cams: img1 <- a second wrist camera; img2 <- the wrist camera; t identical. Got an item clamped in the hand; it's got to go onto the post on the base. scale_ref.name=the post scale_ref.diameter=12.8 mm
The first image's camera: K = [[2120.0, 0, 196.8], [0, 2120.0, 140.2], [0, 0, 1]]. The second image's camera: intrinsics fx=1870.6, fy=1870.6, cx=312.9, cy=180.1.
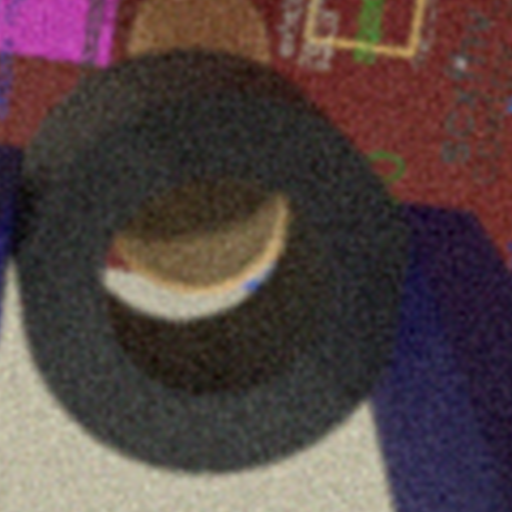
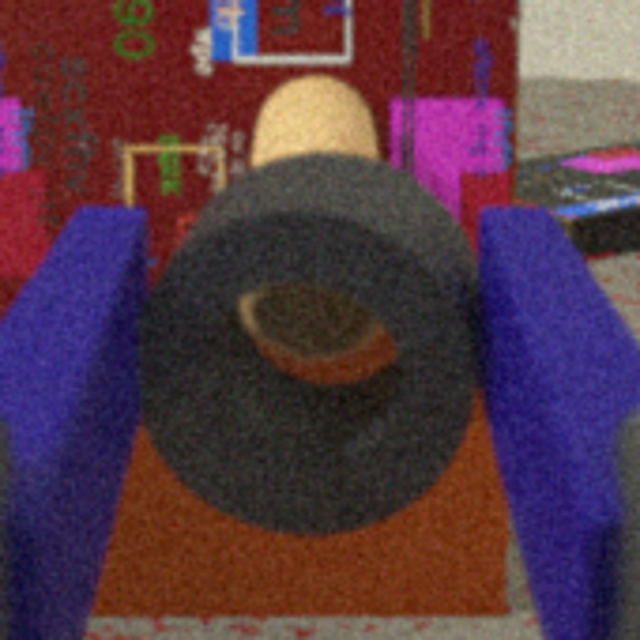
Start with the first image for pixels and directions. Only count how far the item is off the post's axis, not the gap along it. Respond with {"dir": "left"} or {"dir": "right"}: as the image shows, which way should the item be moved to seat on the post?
{"dir": "right"}
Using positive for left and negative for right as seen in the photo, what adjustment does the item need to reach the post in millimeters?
-0.9 mm
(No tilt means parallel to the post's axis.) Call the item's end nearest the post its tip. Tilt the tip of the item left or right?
Right
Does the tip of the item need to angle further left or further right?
Further right
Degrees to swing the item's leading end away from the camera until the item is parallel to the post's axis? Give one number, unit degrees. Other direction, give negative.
-1
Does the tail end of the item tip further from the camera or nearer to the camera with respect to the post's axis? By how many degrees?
1° nearer
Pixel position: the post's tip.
(198, 210)
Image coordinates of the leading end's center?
(184, 219)
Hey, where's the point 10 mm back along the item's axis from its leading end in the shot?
(203, 259)
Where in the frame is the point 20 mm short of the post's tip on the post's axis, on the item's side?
(197, 301)
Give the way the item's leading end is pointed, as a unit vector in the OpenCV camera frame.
[-0.12, -0.21, 0.97]
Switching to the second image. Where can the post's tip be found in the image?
(316, 287)
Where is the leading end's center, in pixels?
(328, 299)
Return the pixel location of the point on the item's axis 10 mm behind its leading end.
(312, 344)
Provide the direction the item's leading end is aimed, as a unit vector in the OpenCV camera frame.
[0.12, -0.26, 0.96]
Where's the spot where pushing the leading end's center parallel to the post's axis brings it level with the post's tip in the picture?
(327, 288)
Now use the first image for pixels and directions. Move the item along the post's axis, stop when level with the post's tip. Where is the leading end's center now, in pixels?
(185, 207)
